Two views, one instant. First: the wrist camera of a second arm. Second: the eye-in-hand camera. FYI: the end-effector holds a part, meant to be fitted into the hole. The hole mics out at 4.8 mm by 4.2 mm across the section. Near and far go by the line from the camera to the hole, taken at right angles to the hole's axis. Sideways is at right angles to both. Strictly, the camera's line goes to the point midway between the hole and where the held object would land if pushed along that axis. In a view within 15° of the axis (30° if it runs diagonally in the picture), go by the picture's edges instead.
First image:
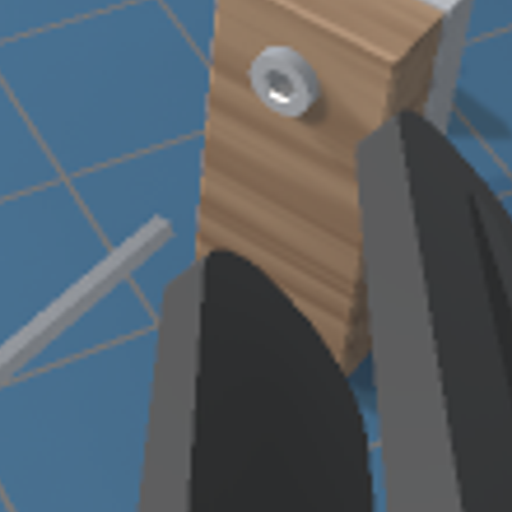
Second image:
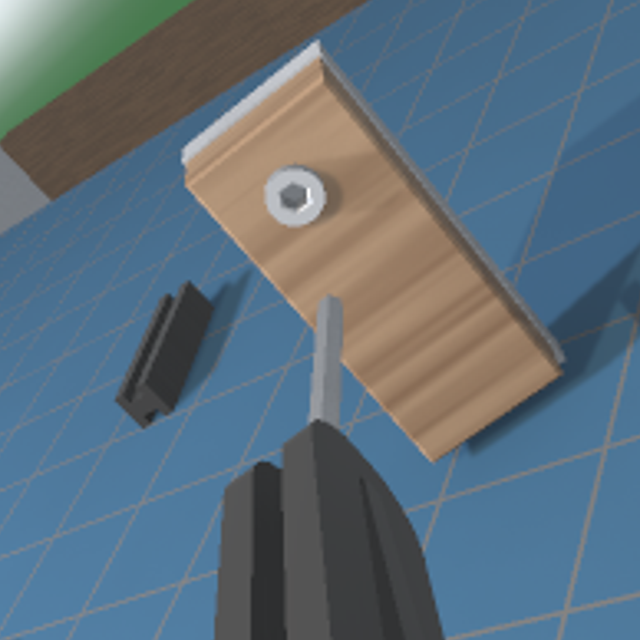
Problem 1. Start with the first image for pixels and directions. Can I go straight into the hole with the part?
Not yet. Swing the part's rear end 3° down in the image and 6° farther from the camera, pivoting on its tip. Shift the part 3 mm up in the image and 10 mm closer to the camera. Then guide it straight in.
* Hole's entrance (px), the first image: [279, 86]
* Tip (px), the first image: [162, 227]
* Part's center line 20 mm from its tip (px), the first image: [71, 305]
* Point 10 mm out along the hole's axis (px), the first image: [238, 126]
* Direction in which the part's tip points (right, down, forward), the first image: [0.53, -0.47, 0.70]
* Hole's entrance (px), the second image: [295, 198]
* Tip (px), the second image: [330, 306]
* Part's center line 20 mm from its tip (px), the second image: [328, 353]
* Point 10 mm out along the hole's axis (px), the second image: [297, 219]
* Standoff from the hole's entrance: 24 mm
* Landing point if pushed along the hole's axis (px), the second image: [322, 248]
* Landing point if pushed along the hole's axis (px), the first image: [261, 130]
